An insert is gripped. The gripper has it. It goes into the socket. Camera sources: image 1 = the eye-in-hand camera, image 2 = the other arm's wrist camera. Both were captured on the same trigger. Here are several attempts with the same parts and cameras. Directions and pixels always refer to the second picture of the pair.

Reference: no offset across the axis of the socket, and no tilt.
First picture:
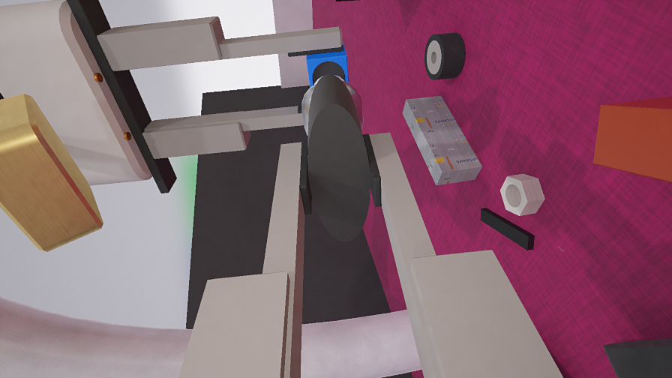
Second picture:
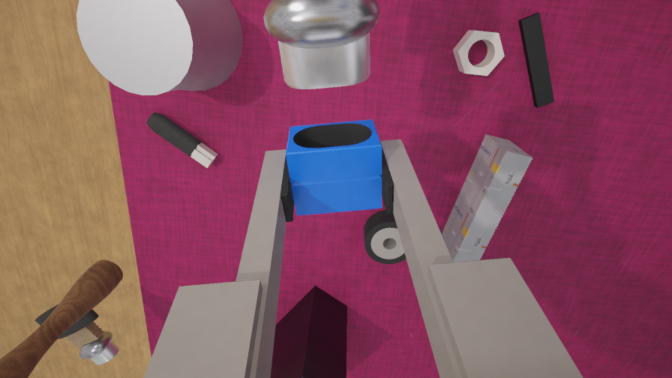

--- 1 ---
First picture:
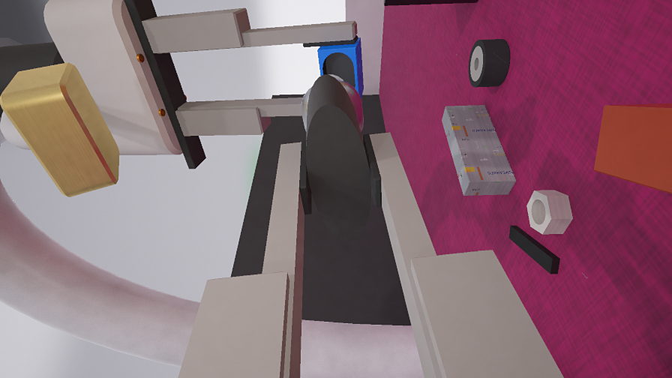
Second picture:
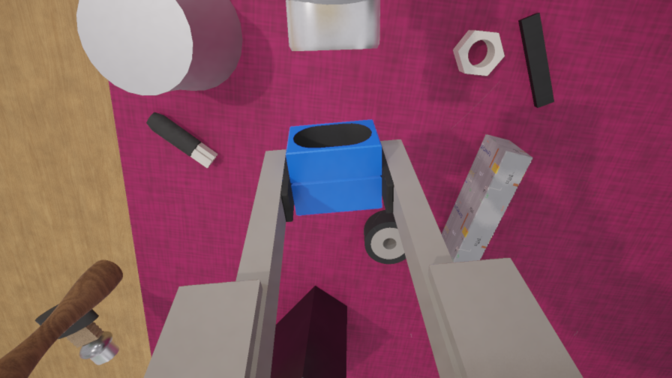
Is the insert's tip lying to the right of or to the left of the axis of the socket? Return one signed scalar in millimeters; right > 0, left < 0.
2.8
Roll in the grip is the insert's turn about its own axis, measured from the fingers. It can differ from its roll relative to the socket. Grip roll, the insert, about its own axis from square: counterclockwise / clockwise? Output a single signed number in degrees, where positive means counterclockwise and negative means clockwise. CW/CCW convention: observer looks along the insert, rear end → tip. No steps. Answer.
3.0
